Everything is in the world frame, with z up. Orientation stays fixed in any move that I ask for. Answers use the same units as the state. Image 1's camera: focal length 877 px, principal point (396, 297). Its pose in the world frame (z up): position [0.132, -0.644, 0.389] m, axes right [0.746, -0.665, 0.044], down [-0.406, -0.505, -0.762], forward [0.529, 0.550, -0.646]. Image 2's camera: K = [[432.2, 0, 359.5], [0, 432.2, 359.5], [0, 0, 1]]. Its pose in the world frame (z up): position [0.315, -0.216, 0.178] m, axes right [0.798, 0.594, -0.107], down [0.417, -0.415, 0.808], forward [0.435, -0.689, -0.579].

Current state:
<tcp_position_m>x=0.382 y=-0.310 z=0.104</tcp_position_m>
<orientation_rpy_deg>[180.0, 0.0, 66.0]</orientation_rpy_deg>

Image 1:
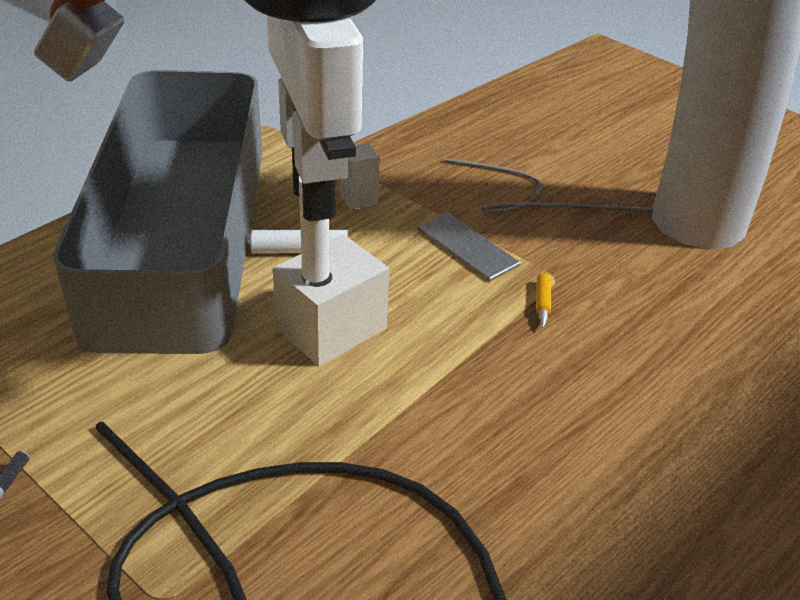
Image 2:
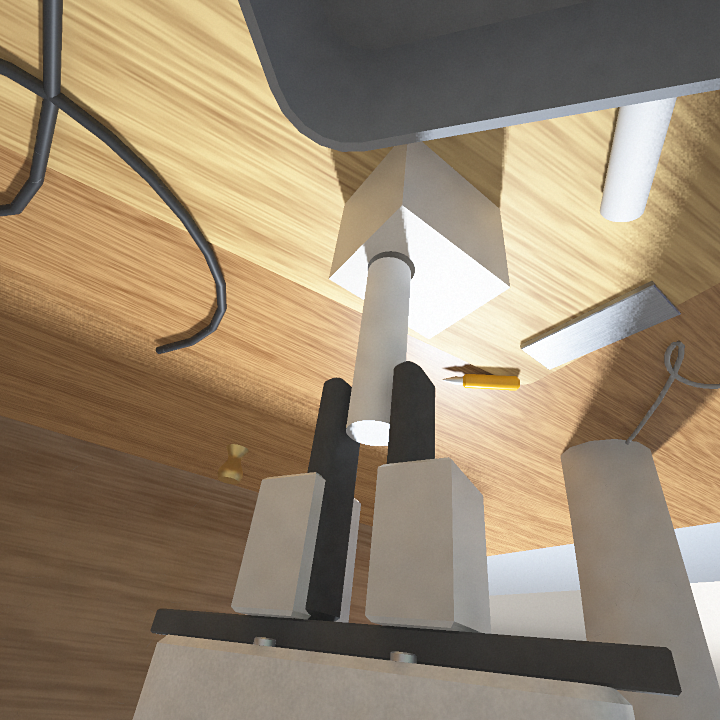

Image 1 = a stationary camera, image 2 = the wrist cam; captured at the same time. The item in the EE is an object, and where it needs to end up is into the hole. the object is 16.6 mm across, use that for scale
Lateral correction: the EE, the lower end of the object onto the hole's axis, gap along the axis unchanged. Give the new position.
x=0.383 y=-0.310 z=0.104
